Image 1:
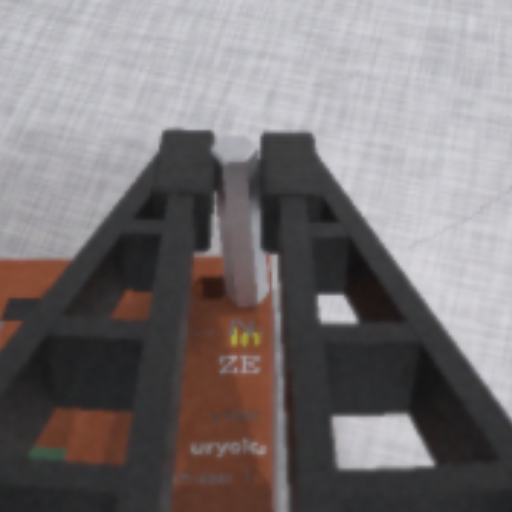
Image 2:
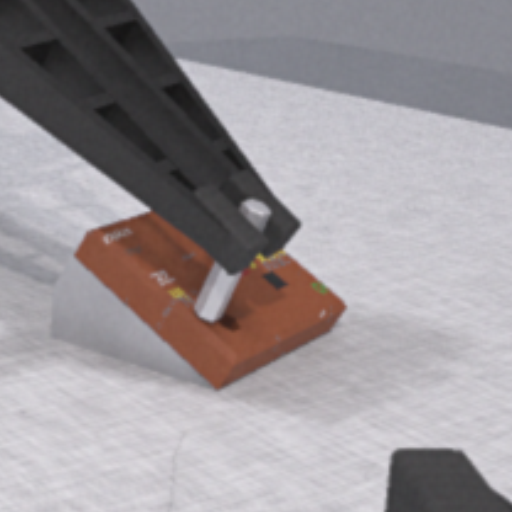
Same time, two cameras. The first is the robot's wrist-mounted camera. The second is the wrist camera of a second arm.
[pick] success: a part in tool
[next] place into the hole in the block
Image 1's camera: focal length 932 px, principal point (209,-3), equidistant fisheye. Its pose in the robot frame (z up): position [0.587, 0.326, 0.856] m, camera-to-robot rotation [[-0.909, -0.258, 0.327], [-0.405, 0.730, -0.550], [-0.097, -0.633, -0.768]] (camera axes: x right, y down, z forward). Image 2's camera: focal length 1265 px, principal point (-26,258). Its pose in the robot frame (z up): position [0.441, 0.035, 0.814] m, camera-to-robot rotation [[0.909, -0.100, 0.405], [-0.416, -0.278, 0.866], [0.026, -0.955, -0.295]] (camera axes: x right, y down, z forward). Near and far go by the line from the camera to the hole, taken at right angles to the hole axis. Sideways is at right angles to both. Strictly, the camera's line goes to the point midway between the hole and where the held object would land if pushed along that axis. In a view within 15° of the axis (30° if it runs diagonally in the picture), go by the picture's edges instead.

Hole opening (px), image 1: (210,287)
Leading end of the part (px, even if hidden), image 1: (247,294)
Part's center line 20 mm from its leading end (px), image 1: (239,206)
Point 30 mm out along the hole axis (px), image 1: (194,138)
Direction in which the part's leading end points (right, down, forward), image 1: [0.09, 0.86, 0.50]
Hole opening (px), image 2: (227,321)
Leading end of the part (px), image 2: (206,314)
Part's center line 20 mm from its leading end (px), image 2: (238,247)
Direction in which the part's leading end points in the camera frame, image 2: [-0.29, 0.82, 0.50]
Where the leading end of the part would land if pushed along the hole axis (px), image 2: (203,318)
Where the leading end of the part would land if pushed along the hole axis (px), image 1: (248,300)
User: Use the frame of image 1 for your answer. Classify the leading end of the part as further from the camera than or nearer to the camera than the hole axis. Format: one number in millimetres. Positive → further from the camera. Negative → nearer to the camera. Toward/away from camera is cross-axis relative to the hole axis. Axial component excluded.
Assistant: -4.2
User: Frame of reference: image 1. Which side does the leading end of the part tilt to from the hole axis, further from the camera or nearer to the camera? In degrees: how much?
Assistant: 7.3° further
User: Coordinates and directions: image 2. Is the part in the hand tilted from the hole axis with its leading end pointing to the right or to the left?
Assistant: Right
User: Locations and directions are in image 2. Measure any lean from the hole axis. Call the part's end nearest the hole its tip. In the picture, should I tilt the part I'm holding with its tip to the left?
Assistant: Yes
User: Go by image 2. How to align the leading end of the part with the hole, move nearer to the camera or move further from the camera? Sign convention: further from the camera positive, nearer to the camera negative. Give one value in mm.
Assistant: 5.1
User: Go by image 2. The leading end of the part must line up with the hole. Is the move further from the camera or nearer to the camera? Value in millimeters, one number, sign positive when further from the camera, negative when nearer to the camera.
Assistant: 5.1
